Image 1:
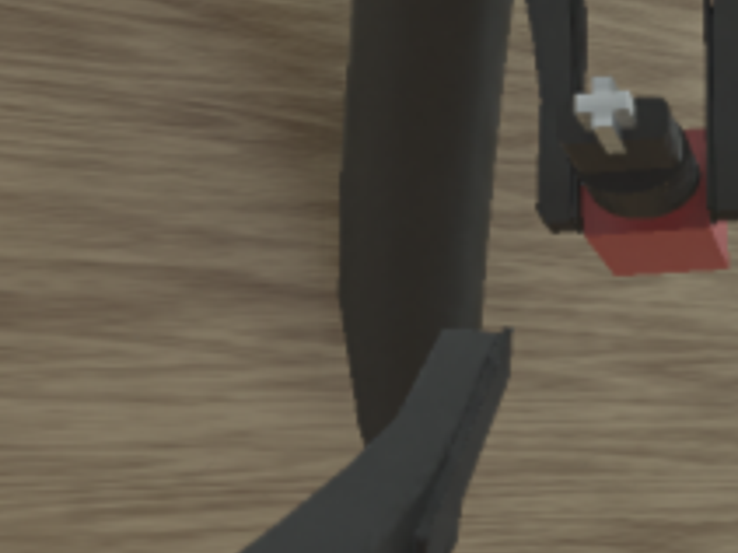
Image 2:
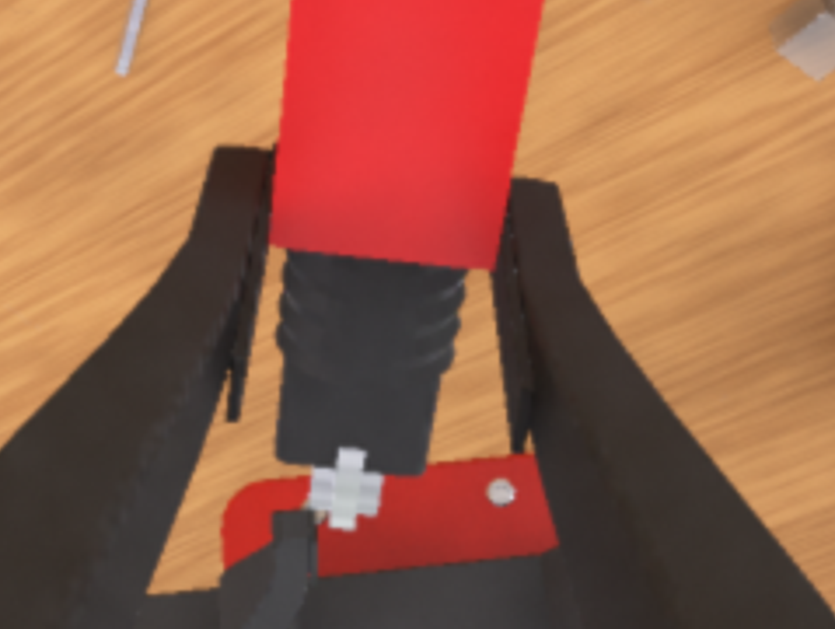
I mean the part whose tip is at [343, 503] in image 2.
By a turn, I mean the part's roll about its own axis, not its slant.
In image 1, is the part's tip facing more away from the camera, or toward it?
toward
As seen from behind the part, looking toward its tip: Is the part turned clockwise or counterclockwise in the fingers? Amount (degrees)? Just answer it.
0.0 deg
